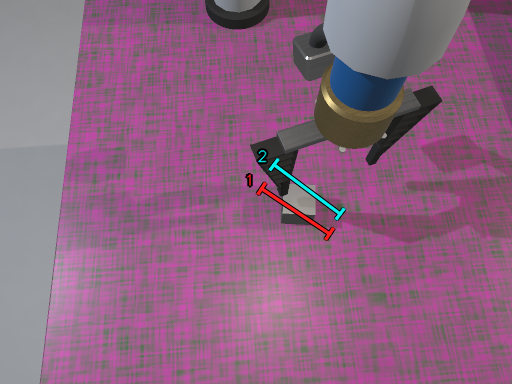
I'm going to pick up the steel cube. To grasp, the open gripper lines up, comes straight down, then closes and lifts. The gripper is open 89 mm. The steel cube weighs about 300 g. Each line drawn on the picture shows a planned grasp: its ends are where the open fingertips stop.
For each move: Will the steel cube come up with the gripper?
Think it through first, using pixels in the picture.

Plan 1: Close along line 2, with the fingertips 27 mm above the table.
Open fingertips: [274, 164] and [340, 213]
Way in: clear.
The fingers overlap it by 6 mm from their tips.
They meet a corner or a slope.
That's too steep for friction to hold.
Answer: No.
